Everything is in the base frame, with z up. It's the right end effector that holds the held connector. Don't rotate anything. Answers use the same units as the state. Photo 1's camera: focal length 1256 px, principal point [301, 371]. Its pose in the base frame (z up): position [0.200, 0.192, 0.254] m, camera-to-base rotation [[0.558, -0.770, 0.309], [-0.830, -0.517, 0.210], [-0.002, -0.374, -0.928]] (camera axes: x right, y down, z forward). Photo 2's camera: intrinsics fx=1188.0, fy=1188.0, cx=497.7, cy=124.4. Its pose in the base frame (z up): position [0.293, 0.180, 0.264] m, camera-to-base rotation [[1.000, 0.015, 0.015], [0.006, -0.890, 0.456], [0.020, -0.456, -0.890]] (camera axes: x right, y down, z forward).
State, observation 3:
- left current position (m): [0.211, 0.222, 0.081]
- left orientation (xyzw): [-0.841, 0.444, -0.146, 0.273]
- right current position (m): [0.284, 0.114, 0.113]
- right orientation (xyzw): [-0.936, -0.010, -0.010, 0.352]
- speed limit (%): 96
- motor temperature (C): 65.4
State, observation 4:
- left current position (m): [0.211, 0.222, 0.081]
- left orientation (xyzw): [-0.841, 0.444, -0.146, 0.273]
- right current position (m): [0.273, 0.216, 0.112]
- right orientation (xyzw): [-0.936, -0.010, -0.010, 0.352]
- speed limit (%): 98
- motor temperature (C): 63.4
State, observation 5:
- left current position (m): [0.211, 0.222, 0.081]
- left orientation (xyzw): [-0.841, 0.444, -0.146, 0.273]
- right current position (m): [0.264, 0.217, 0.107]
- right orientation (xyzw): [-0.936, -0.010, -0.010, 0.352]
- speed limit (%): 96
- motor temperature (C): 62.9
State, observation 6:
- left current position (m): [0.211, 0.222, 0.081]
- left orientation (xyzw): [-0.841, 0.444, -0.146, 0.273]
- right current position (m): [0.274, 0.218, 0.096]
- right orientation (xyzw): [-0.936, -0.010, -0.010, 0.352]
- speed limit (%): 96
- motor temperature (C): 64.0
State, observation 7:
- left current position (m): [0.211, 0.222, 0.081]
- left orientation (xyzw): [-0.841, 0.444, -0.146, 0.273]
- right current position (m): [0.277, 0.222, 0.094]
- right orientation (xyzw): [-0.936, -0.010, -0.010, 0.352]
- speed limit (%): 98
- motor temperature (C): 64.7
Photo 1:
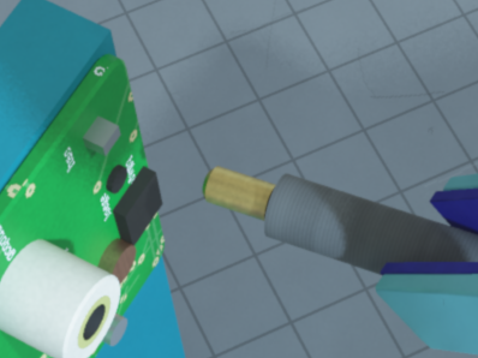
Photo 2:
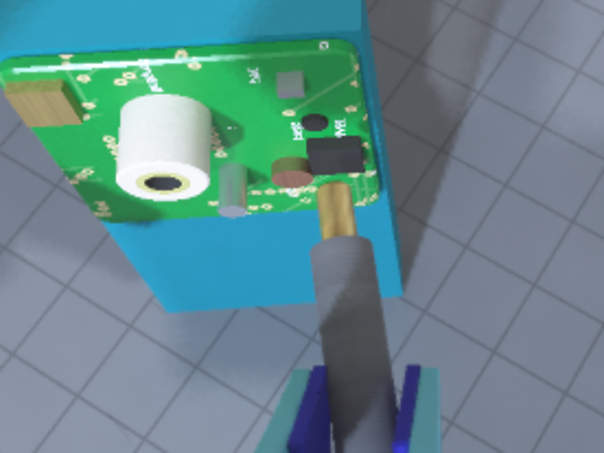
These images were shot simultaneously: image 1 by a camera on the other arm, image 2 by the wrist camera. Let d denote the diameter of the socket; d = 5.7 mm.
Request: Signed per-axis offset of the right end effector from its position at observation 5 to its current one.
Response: [0.013, 0.005, -0.013]

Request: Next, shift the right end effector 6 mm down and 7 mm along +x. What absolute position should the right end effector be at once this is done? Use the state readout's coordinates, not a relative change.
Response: [0.284, 0.222, 0.088]

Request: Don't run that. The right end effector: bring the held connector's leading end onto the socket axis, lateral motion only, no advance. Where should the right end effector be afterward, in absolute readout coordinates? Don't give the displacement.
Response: [0.251, 0.220, 0.093]
